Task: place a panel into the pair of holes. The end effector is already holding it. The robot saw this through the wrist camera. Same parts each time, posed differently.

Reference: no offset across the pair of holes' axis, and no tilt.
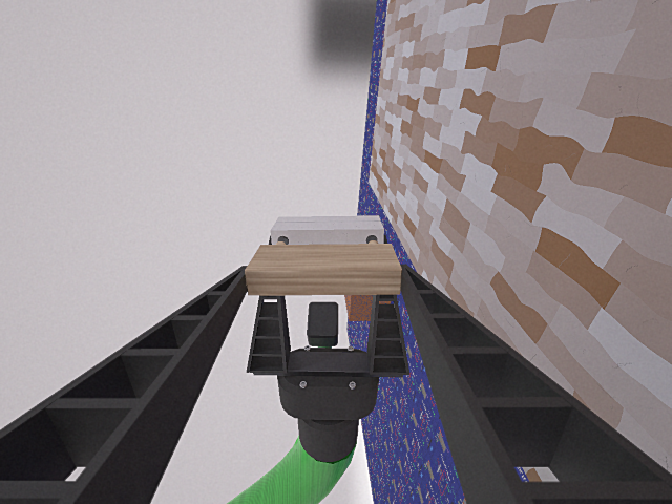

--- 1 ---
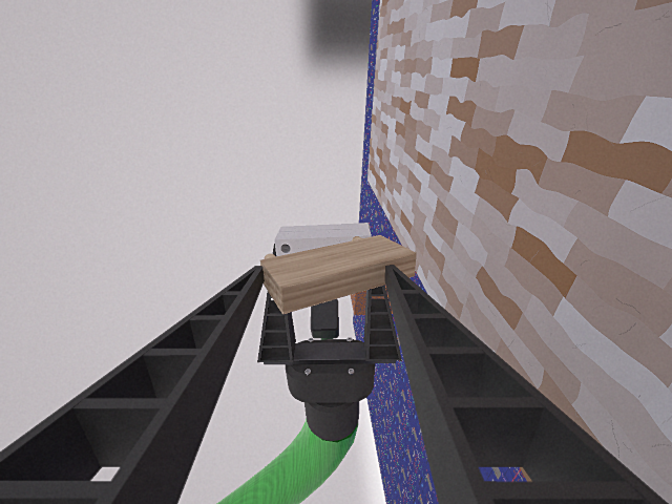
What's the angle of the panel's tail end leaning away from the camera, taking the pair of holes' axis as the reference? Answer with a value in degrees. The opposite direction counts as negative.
-7
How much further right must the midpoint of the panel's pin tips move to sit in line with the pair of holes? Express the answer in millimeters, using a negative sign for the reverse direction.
4
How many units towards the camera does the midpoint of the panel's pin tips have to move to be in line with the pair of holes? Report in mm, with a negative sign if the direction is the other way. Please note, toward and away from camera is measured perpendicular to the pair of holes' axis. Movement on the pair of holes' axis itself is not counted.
-13
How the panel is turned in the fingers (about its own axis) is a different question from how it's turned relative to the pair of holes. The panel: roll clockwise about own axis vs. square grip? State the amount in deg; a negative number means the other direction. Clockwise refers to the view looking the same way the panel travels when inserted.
0
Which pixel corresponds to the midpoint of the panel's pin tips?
(315, 249)
